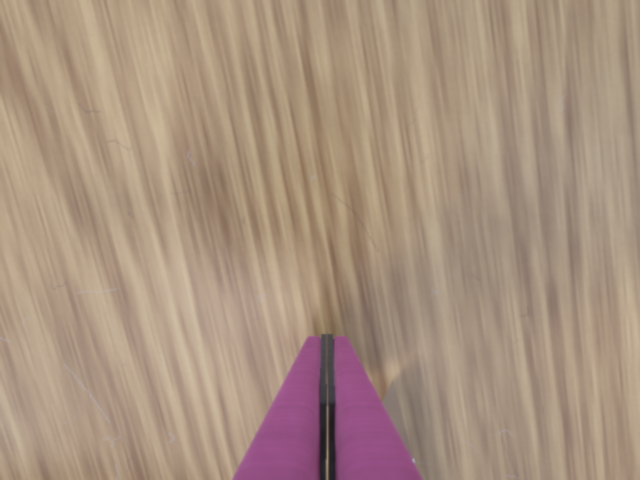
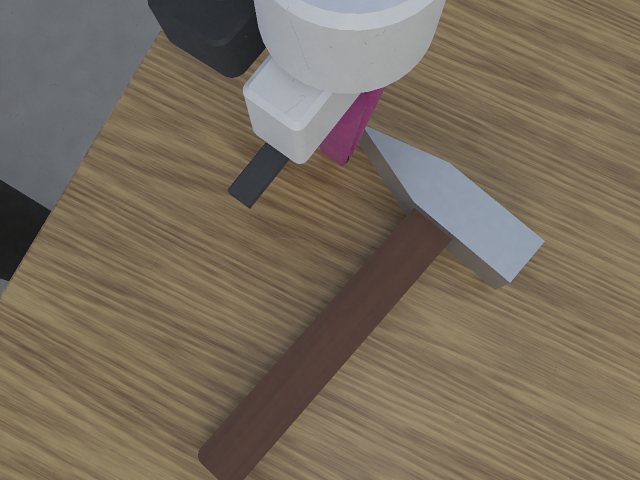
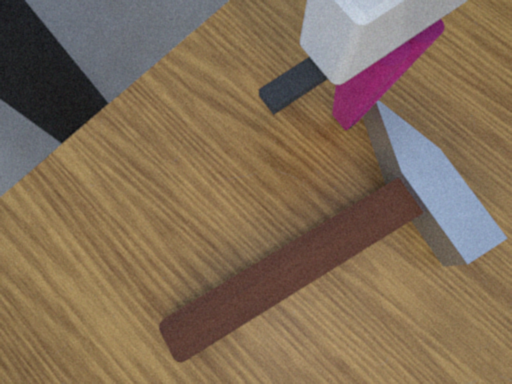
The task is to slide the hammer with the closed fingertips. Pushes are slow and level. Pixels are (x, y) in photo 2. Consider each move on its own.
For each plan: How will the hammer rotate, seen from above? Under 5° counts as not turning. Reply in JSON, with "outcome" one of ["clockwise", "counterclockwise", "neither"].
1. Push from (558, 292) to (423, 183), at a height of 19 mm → {"outcome": "counterclockwise"}
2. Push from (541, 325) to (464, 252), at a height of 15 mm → {"outcome": "neither"}
